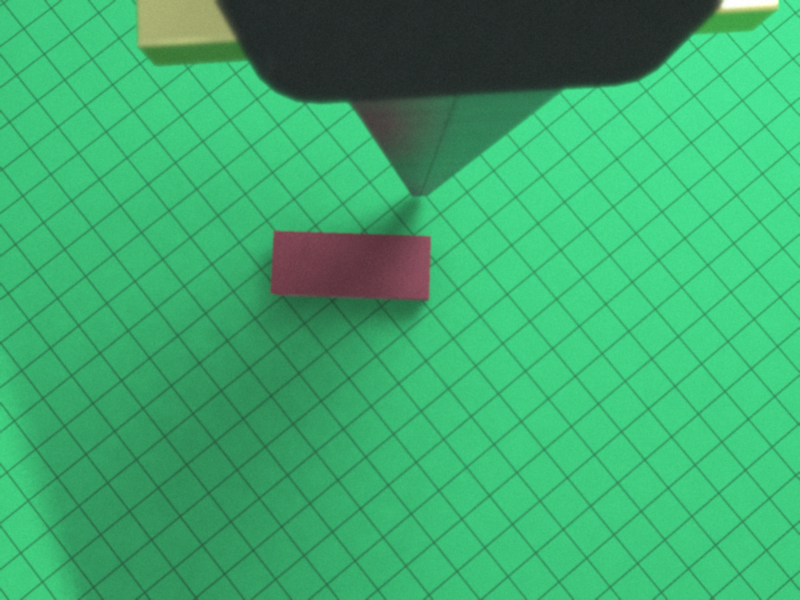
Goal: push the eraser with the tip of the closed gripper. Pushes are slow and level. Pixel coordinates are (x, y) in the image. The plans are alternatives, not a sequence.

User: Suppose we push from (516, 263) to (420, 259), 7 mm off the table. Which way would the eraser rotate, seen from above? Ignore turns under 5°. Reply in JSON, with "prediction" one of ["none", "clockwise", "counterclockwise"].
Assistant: {"prediction": "none"}

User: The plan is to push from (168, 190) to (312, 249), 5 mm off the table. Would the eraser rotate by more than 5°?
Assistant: No.

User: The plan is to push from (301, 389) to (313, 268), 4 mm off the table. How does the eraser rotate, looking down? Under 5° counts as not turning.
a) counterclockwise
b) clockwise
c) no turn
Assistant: b

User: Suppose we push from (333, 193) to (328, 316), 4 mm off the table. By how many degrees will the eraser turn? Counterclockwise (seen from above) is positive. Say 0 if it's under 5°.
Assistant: 52

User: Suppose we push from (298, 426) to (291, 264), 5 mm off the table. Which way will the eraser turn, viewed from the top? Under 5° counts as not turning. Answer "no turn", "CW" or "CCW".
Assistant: CW

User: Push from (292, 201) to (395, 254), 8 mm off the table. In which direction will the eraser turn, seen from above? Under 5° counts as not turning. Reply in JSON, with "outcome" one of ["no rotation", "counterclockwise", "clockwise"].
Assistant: {"outcome": "clockwise"}

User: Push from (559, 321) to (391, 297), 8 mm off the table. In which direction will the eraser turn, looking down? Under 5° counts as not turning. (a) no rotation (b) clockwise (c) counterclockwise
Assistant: b

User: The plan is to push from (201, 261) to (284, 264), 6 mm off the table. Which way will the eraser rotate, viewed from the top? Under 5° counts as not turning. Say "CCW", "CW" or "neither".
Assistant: neither

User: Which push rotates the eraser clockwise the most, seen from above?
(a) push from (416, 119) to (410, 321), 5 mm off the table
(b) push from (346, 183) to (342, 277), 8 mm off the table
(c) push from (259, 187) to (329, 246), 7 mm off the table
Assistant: (a)

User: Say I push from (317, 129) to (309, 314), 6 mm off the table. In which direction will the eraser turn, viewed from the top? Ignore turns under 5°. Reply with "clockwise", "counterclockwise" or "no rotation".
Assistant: counterclockwise

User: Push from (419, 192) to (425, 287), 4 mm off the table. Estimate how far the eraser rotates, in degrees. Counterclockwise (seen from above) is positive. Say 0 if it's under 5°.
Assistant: -30
